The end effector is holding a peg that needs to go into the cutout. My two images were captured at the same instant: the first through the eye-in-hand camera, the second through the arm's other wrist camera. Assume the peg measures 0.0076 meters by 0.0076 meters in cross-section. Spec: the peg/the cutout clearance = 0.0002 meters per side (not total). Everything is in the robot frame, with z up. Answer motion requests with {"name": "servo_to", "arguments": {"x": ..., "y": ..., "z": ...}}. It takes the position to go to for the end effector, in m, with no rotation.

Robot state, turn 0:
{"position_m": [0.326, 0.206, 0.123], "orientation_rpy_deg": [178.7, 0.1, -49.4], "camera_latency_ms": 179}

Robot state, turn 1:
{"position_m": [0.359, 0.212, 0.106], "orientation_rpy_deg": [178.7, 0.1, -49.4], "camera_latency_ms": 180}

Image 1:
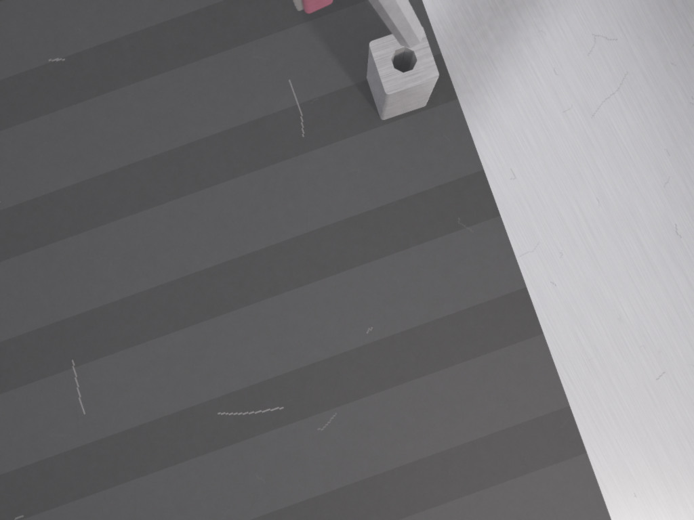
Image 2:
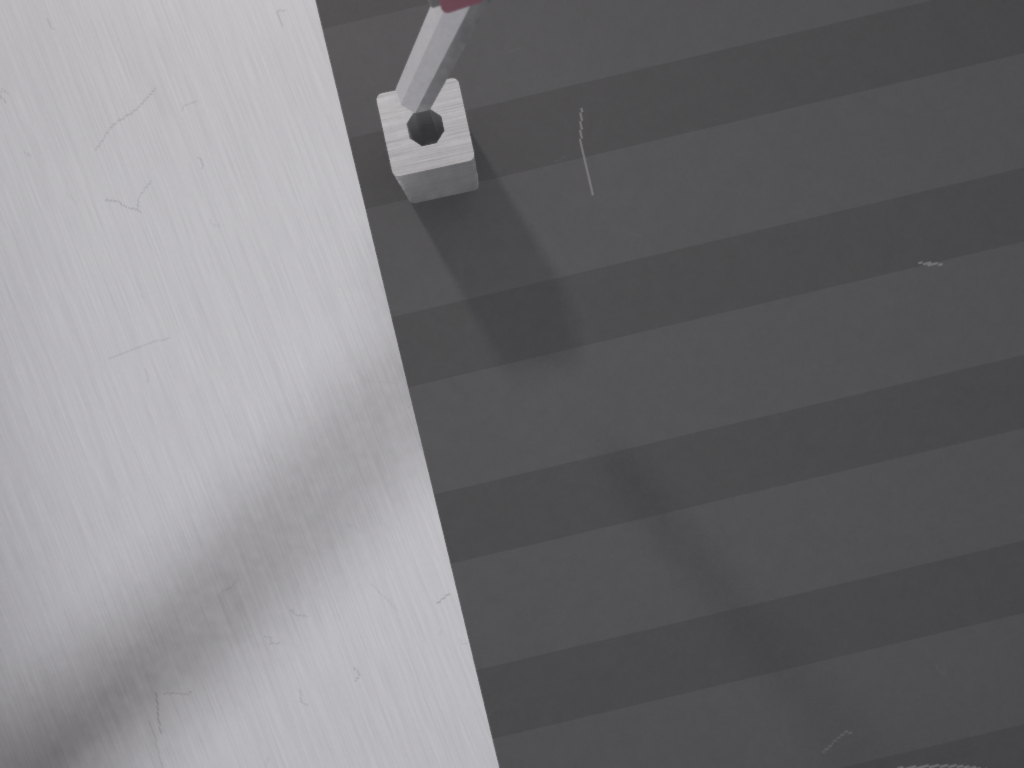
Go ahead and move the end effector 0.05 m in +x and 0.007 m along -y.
{"name": "servo_to", "arguments": {"x": 0.409, "y": 0.205, "z": 0.106}}

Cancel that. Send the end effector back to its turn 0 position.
{"name": "servo_to", "arguments": {"x": 0.326, "y": 0.206, "z": 0.123}}
